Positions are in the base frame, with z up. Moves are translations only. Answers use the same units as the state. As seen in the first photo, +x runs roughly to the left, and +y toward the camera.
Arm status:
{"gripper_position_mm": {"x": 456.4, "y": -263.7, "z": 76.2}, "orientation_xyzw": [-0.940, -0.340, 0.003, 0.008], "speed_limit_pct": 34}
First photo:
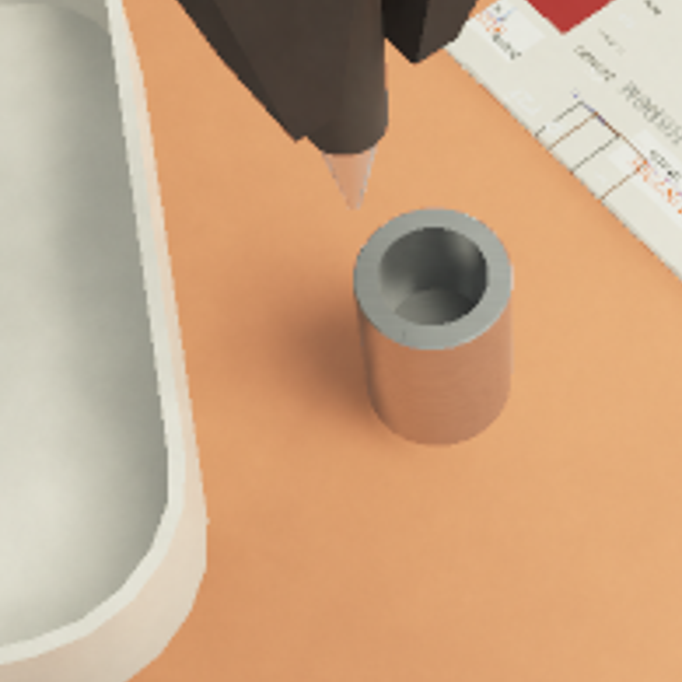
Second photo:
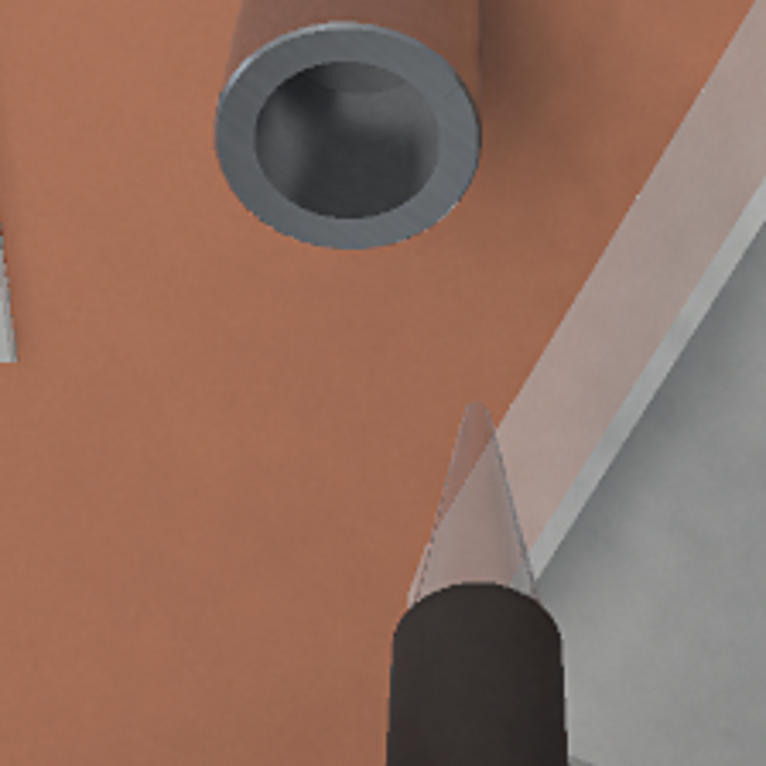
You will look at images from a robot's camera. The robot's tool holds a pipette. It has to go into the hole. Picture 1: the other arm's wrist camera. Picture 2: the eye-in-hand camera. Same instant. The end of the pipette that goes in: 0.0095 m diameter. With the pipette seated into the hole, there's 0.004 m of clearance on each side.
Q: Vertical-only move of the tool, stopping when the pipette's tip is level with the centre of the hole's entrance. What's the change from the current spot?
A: {"x": 0.0, "y": 0.0, "z": -33.6}

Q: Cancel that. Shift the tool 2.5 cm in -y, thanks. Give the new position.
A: {"x": 456.4, "y": -288.7, "z": 76.2}

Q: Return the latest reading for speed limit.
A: 34%
